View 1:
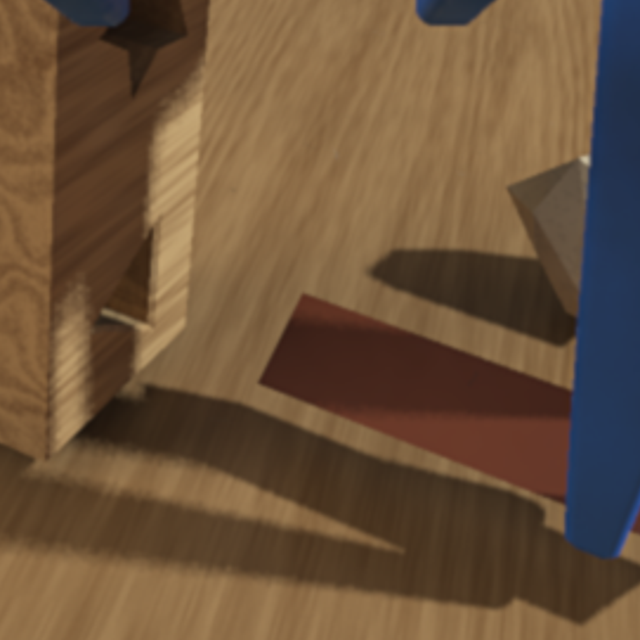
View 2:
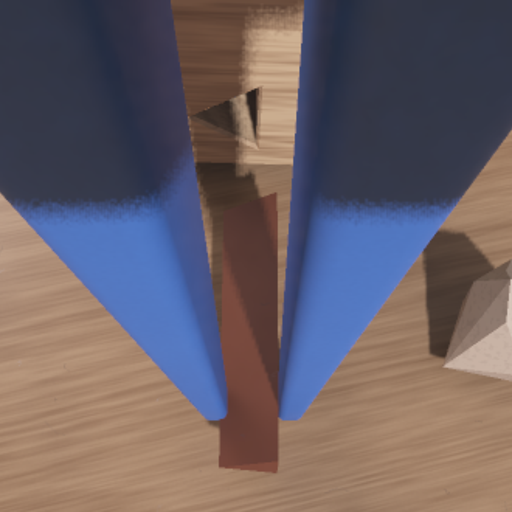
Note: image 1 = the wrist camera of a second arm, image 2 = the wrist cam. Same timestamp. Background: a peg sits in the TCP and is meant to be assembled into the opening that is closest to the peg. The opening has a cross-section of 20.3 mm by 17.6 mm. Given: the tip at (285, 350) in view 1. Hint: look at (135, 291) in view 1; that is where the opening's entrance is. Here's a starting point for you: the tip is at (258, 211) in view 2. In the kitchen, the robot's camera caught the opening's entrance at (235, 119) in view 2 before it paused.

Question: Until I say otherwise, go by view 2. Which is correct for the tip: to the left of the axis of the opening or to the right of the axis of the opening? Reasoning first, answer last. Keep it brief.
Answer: Tip at (258, 211), opening at (235, 119)
Gap along the axis ≈ 24.1 mm
Pushed straight in, it lands at (258, 134)
Its miss has a component of 23.2 px to the right
Scale that way ≈ 3.65 px/mm
Offset = 23.2 / 3.65 = 6.4 mm
So: right
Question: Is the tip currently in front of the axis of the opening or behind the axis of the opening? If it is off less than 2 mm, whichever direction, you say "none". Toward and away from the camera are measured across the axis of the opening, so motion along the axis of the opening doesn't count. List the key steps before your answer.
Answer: View 2: tip at (258, 211), opening at (235, 119)
View 1: tip at (285, 350), opening at (135, 291)
Let g be the gap along the axis, d the offset away from view 2's camera, and s the offset to the right in view 2
s ≈ 6.4 mm
In view 2 it looks 21.6 mm out along the axis: 0.75 g + 0.66 d - 0.02 s = 21.6
In view 1 it looks 0.3 mm across the axis (down is positive): 0.78 d - 0.63 s = 0.3
Solving: g = 24.1 mm, d = 5.6 mm
So: behind
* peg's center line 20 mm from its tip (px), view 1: (401, 394)
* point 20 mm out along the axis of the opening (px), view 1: (246, 333)
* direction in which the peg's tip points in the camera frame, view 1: [-0.89, -0.26, 0.37]
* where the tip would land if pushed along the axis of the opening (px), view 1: (155, 300)
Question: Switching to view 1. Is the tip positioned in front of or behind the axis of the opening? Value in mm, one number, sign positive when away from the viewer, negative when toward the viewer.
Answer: 8.4
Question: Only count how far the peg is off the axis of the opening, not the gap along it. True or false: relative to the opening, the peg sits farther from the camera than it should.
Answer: True
